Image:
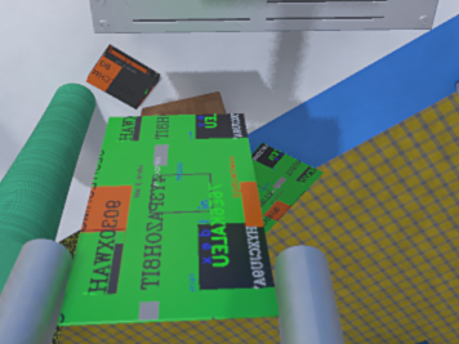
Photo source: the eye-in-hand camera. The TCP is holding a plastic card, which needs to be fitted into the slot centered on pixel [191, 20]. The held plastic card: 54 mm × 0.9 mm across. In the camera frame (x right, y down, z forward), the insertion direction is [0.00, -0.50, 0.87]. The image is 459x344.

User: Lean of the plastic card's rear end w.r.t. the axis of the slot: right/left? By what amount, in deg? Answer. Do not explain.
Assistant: right, 2 degrees

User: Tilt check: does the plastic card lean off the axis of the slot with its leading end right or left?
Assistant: left

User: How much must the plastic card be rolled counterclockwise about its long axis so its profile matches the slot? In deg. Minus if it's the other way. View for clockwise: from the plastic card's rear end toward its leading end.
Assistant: +1

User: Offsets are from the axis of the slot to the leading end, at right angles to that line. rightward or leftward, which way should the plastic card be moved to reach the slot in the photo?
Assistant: rightward

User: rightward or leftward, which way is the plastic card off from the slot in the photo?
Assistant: leftward

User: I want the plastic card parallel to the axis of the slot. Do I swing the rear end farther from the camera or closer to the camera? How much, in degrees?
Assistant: 0 degrees

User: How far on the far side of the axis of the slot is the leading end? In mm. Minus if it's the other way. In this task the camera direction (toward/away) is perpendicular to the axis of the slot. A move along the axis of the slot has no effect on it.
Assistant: +22

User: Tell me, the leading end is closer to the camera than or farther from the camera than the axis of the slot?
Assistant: farther
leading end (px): [176, 115]
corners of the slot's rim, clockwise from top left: [135, 19], [247, 18], [247, 20], [135, 22]
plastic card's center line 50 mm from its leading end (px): [173, 209]
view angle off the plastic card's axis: 35 degrees
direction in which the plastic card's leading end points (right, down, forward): [-0.04, -0.50, 0.87]
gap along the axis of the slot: 45 mm
